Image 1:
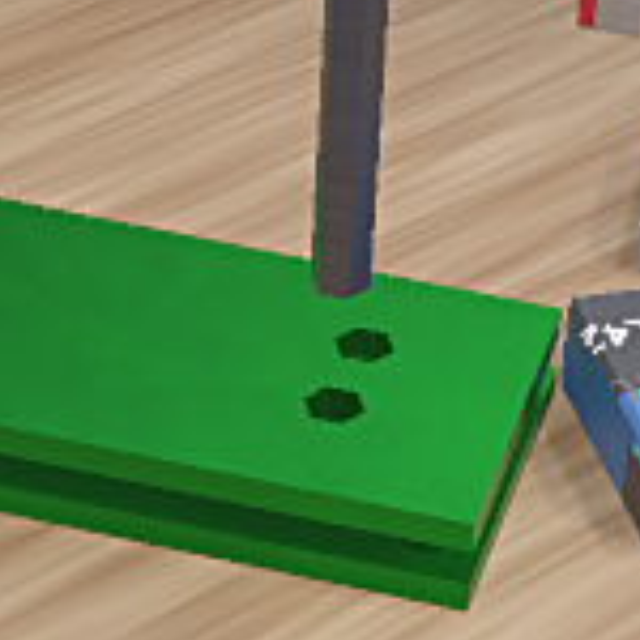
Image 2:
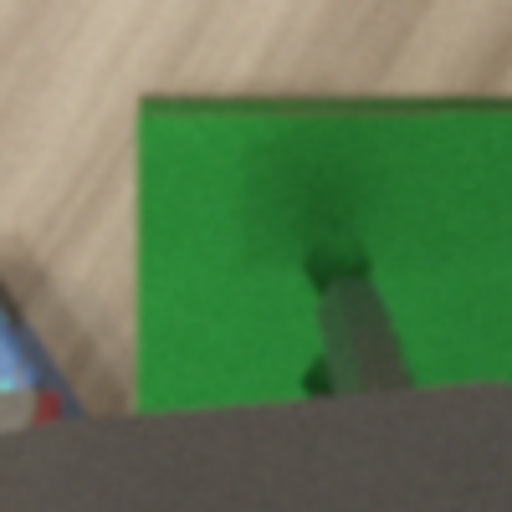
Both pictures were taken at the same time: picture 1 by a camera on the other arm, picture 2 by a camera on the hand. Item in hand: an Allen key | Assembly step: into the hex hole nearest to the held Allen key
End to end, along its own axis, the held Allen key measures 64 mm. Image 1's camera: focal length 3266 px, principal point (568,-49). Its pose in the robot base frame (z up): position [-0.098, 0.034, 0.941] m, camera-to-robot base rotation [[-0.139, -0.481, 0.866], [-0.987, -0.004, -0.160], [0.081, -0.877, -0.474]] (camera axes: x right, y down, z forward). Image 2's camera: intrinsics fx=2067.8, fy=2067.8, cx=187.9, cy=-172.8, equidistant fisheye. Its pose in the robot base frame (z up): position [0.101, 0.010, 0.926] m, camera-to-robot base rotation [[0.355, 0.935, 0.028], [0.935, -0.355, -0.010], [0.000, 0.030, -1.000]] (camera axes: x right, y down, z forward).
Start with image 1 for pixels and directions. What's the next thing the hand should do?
It's lined up and straight, so slide it straight in.
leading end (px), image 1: (340,284)
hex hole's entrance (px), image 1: (334,405)
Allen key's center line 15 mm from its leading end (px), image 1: (348,143)
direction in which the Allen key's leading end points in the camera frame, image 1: [-0.08, 0.88, 0.48]
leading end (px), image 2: (351,308)
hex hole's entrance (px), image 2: (337,266)
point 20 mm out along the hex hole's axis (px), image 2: (357,332)
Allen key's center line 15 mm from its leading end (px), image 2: (368,364)
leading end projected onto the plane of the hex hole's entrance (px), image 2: (339,266)
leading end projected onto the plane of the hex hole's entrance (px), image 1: (333,404)
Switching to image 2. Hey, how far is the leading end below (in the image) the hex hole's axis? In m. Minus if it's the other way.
0.0000
